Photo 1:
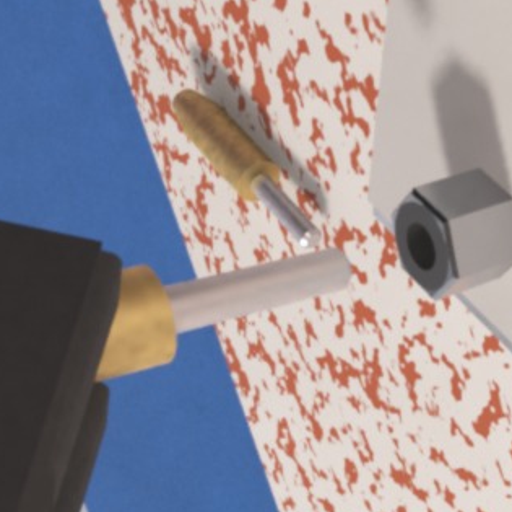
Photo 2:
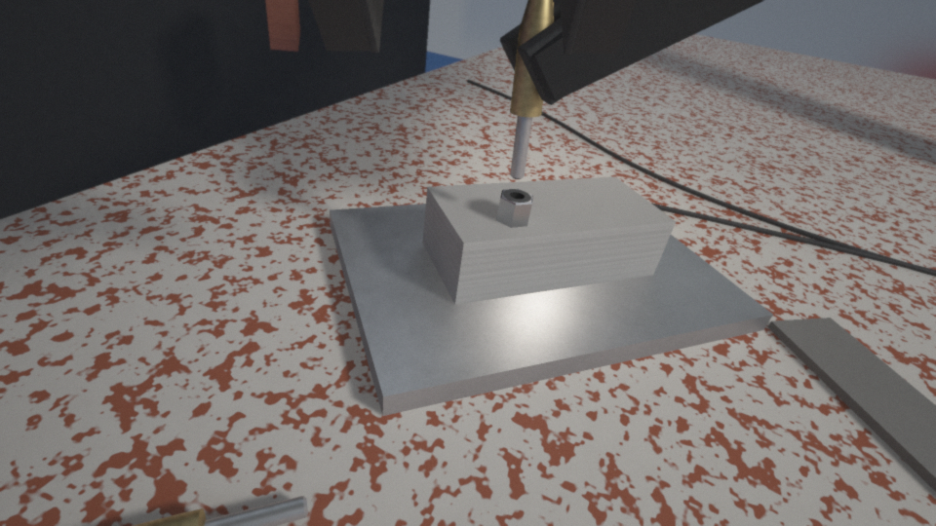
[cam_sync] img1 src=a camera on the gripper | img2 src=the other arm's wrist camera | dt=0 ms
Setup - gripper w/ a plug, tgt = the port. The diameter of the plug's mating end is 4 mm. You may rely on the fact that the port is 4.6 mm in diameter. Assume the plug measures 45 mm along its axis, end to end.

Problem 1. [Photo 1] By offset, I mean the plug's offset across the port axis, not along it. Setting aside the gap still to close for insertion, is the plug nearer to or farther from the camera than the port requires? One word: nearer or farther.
farther

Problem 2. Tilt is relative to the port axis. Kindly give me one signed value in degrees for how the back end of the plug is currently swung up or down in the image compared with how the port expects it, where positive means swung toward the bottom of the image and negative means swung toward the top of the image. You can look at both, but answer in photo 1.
-4°

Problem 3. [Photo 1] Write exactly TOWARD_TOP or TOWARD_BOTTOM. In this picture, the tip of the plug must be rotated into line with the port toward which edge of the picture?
TOWARD_TOP
